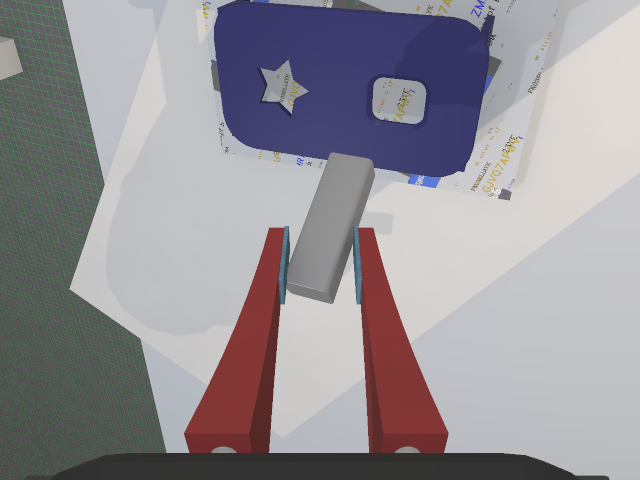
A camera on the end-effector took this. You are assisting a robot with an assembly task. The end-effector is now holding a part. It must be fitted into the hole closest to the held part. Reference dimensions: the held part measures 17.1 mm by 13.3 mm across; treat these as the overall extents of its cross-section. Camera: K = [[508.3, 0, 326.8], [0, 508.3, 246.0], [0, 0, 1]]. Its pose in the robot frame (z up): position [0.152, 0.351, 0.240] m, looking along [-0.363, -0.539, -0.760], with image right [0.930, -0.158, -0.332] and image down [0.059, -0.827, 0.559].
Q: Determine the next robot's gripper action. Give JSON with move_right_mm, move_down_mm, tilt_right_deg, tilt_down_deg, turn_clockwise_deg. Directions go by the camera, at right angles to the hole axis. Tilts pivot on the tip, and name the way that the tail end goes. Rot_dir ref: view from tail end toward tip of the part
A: {"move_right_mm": 8.5, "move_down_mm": -13.8, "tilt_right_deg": 1, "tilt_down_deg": -31, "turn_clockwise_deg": 0}
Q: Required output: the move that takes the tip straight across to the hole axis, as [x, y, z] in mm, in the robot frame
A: [10.7, 12.1, 0.0]
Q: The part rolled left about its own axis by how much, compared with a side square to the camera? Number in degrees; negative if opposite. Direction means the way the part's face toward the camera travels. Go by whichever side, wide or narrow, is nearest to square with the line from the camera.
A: 18
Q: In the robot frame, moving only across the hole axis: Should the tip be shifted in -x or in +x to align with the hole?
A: +x
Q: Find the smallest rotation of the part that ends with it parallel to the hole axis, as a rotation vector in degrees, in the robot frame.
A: [-30, 7, 0]
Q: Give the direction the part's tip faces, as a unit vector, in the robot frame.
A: [0.11, 0.50, -0.86]
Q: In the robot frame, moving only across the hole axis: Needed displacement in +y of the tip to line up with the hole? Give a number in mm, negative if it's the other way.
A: 12.1
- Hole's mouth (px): (397, 102)
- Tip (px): (352, 164)
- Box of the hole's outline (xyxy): [369, 77, 426, 127]
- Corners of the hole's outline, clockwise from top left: (372, 77), (426, 83), (421, 127), (369, 120)
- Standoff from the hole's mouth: 33.2 mm
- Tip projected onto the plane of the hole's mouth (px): (375, 131)
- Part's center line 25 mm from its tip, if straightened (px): (331, 196)
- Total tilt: 31 degrees
